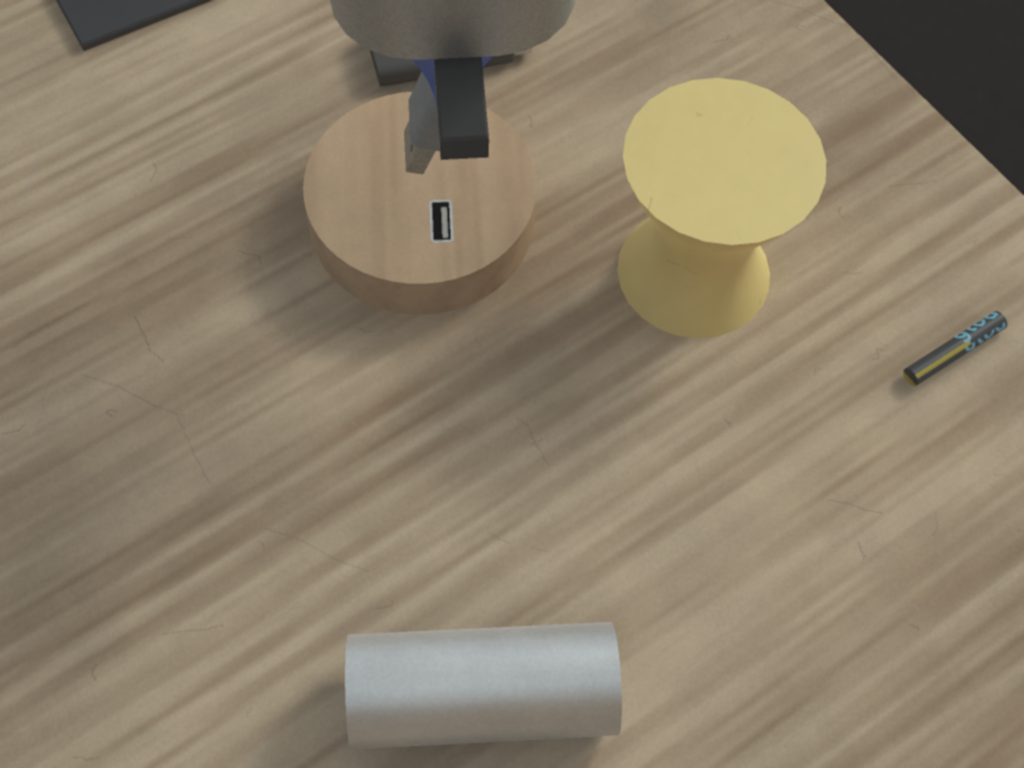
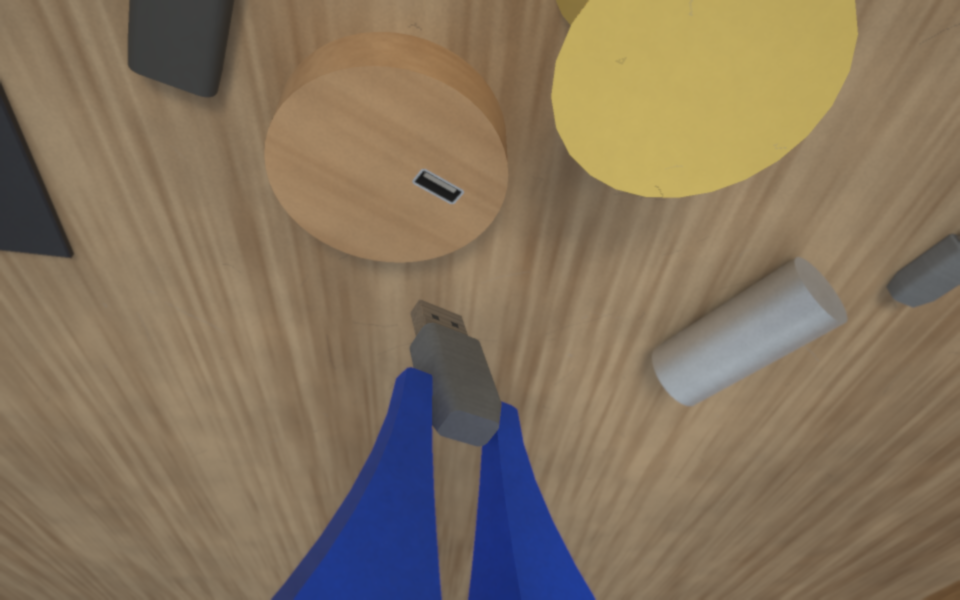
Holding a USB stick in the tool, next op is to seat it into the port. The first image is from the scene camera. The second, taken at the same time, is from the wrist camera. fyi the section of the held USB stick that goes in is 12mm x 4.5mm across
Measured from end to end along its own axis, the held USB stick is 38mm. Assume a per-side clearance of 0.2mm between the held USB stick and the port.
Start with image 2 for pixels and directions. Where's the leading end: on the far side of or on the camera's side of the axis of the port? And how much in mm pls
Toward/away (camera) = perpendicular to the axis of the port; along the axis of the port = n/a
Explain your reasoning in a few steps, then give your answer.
Image 2: leading end at (436, 314), port at (438, 186)
Image 1: leading end at (413, 153), port at (441, 220)
Let g be the gap along the axis, d the offset away from image 2's camera, and s the offset to the right in image 2
s ≈ 1.4 mm
In image 2 it looks 29.8 mm out along the axis: 0.63 g + 0.78 d = 29.8
In image 1 it looks 16.5 mm out along the axis: 0.55 g - 0.43 d - 0.71 s = 16.5
Solving: g = 37.8 mm, d = 7.7 mm
So: far side, 7.7 mm
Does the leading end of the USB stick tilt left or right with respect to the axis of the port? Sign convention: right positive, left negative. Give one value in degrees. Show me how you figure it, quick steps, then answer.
Leading end at (436, 314)
30 mm back along its center line: (460, 400)
If it were straight, that would be at (429, 425)
The difference has a component of 28.5 px right
At about 4.92 px/mm, that's 28.5 / 4.92 = 5.8 mm
Its back end leans asin(5.8 / 30) = 11° that way, so its leading end points left
So: -11
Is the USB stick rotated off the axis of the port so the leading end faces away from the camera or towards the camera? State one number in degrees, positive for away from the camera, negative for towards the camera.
+15
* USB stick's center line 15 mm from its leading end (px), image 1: (431, 117)
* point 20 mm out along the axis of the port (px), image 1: (439, 177)
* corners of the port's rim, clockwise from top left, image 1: (431, 202), (449, 201), (451, 240), (433, 240)
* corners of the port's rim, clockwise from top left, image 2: (423, 169), (462, 191), (452, 203), (413, 181)
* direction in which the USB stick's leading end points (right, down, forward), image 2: [-0.22, -0.56, 0.80]
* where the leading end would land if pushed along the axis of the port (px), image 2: (442, 209)
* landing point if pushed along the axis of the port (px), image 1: (419, 238)
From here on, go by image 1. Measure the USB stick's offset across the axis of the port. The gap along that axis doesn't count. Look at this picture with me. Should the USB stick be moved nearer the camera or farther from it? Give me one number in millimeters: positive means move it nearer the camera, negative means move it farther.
-5.2 mm
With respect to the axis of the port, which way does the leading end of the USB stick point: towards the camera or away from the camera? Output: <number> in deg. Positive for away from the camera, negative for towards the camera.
+2
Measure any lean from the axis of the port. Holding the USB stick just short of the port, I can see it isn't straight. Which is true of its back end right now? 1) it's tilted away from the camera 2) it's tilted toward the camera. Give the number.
2
